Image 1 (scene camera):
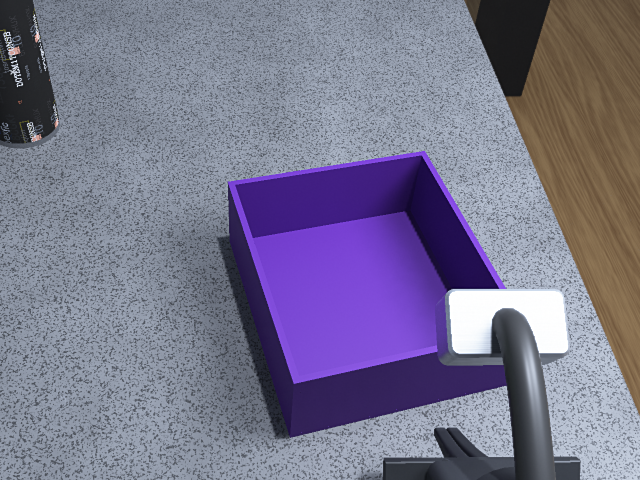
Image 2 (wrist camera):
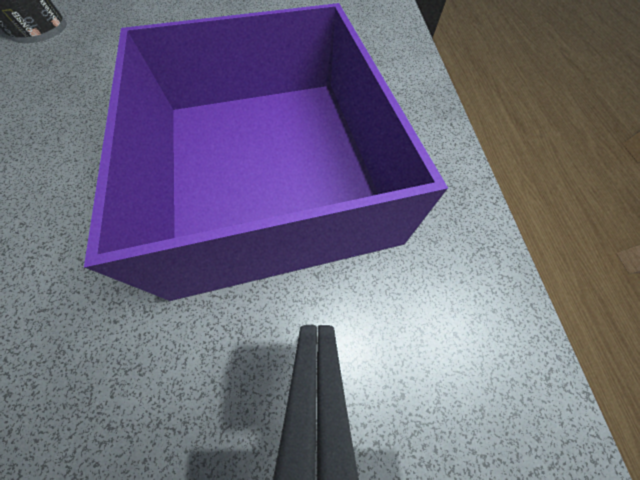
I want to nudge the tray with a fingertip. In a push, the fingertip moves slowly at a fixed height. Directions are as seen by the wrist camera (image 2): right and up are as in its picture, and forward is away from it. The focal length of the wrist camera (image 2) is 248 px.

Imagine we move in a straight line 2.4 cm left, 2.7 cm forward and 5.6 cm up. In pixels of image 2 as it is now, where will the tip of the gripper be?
(268, 195)

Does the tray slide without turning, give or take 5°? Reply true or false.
true

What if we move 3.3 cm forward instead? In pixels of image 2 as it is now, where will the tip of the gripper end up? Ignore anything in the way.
(317, 306)

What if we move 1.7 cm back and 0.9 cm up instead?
(316, 317)

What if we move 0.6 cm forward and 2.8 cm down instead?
(317, 392)

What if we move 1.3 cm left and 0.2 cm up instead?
(284, 324)

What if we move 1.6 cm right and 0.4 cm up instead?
(357, 319)
